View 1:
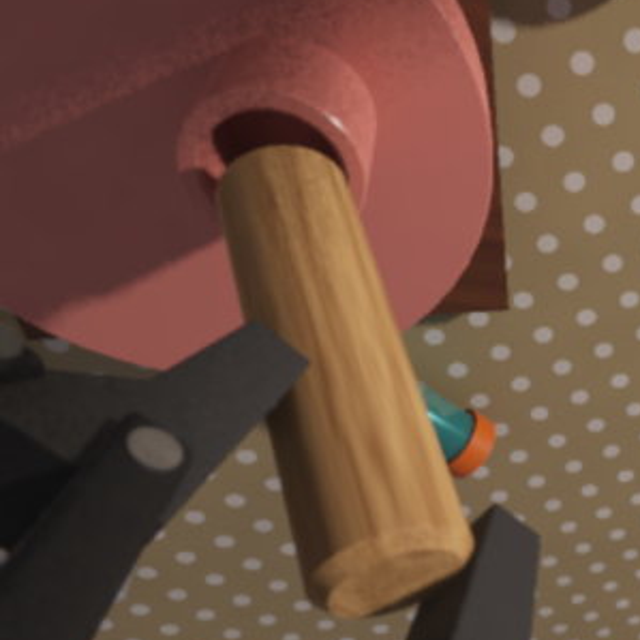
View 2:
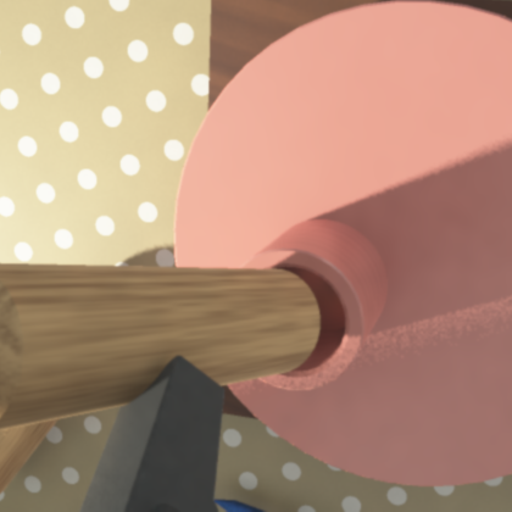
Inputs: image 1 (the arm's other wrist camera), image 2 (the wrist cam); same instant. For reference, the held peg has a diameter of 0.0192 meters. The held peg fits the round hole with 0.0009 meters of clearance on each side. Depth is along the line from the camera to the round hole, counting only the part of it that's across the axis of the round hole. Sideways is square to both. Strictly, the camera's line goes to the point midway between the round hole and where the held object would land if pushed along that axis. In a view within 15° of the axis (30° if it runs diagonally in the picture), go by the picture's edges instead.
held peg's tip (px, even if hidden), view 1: (281, 187)
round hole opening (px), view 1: (273, 174)
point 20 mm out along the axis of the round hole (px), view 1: (252, 236)
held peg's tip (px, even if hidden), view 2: (279, 320)
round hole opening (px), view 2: (290, 321)
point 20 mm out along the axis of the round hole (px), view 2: (256, 360)
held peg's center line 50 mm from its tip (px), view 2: (88, 337)
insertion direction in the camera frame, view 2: [0.19, -0.21, 0.96]
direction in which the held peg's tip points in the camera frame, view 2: [0.41, 0.07, 0.91]
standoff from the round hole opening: 2.8 mm
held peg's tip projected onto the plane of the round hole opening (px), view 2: (283, 315)
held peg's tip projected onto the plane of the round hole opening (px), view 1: (284, 179)

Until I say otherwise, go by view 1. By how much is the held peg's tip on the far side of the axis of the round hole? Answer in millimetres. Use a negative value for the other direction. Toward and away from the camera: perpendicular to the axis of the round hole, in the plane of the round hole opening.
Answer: 0.2

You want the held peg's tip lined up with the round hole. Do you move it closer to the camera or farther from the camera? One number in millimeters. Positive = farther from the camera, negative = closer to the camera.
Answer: -0.2

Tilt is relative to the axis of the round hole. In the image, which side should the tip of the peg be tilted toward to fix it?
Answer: Right

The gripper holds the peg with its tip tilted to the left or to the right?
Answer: The tip is tilted to the left.

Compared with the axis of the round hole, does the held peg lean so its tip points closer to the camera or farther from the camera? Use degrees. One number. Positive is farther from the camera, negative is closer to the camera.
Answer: -7
